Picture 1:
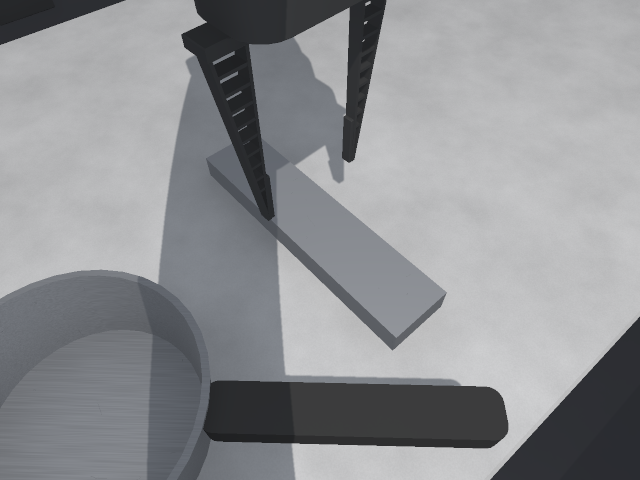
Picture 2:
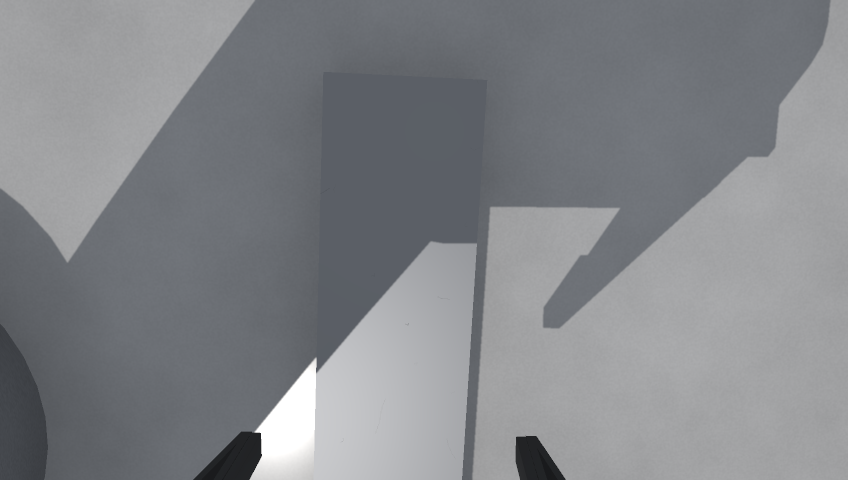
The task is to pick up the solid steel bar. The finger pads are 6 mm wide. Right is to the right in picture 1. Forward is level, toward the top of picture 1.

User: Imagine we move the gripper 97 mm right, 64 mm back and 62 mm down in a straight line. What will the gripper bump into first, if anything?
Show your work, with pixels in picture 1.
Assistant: Path of the gripper's tip: (310, 186) to (471, 332)
Height above the table: 42 mm to -20 mm
After 55 mm, a finger hits the solid steel bar at (346, 283).
Answer: The solid steel bar
